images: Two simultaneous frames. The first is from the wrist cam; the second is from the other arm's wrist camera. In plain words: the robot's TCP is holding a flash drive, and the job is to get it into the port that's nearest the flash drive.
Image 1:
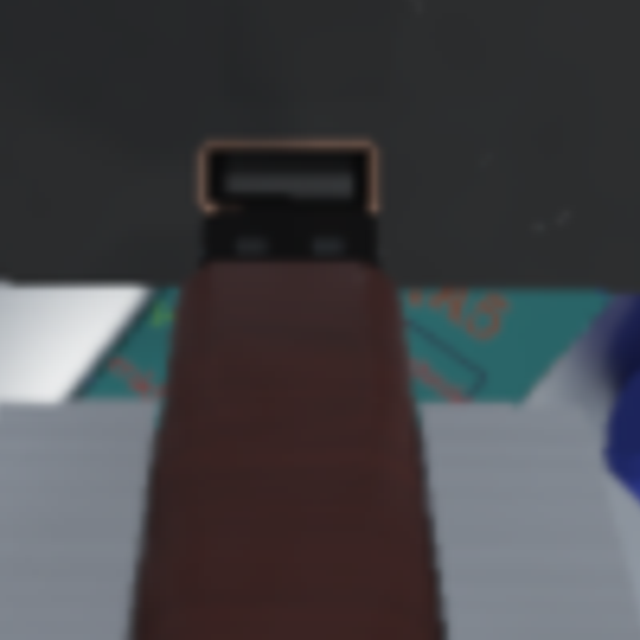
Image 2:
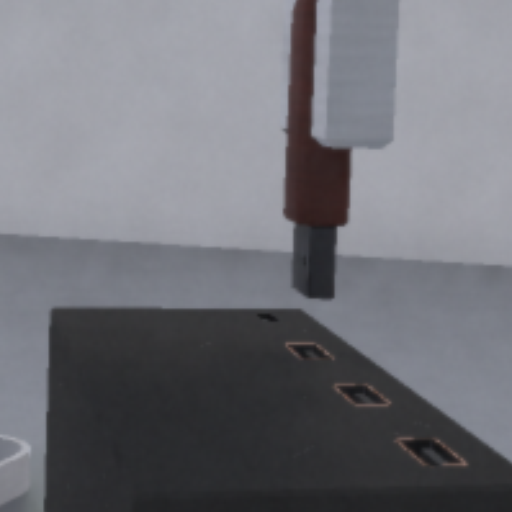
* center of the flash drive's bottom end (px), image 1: (289, 238)
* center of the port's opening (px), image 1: (289, 178)
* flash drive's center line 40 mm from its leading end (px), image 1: (287, 604)
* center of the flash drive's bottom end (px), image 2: (312, 293)
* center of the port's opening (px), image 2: (308, 351)
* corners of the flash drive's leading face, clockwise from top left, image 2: (291, 287), (316, 287), (334, 299), (307, 299)
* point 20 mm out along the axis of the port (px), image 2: (313, 232)
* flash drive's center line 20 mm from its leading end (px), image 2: (317, 173)
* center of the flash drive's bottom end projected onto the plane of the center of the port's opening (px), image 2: (309, 351)
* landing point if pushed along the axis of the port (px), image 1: (289, 180)

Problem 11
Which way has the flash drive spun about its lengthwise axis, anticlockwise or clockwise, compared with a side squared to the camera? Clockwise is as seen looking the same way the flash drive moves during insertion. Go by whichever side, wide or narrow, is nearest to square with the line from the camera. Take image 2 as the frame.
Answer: anticlockwise

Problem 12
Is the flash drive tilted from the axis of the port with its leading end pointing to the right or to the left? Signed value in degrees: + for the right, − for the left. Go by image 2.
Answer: 0

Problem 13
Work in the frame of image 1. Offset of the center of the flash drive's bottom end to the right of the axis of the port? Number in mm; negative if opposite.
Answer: 0

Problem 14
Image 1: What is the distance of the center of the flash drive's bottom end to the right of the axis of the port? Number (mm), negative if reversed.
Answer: 0
